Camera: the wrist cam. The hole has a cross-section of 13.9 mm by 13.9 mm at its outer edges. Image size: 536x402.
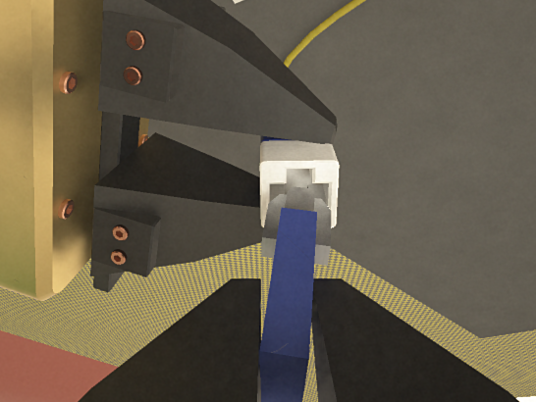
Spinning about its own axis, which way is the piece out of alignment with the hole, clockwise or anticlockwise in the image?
It's out clockwise.
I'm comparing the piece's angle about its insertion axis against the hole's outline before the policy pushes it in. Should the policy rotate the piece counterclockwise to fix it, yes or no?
Yes.
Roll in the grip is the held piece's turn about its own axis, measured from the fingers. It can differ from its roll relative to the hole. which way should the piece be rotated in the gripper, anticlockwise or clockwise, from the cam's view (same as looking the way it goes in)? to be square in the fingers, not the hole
anticlockwise
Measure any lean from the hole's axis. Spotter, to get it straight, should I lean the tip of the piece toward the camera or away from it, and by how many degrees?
Away from the camera, 12°
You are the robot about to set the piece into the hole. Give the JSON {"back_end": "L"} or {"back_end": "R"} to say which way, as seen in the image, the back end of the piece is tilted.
{"back_end": "L"}
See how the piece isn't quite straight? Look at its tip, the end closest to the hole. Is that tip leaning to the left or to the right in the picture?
Right
